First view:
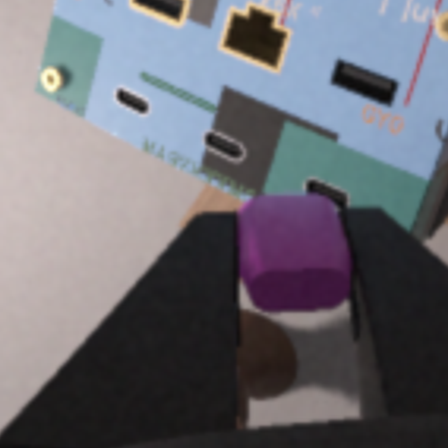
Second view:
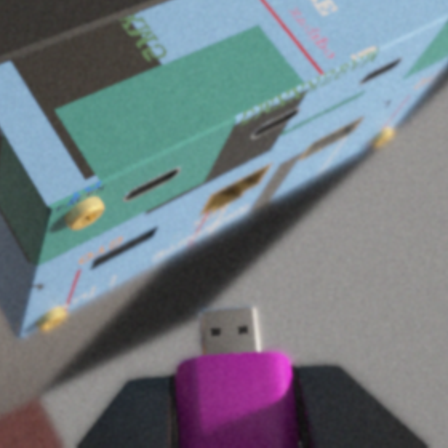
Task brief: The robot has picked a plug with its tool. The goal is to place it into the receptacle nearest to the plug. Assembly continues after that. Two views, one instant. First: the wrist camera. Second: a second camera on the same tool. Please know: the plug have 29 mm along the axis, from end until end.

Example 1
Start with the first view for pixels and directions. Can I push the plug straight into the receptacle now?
Not yet. Swing the plug's rear end 29° left and 9° toward the top of the picture, pivoting on its tip. Turn it 16° clockwise, as seen from its rear end. Shift the plug 4.2 mm toward the bottom of the picture. Then slide it straight in.
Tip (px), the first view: (284, 197)
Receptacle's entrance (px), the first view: (326, 193)
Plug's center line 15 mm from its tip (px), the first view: (291, 240)
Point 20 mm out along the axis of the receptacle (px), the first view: (280, 222)
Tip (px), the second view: (227, 309)
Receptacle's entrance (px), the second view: (152, 184)
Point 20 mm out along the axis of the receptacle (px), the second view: (232, 305)
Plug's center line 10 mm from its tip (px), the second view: (234, 384)
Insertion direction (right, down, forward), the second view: [-0.54, -0.75, 0.39]
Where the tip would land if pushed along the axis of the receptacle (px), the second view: (151, 194)
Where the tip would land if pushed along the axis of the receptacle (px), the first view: (329, 172)
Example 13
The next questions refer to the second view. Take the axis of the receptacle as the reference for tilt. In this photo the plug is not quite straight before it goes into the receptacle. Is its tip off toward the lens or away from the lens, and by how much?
Away from the lens, 14°
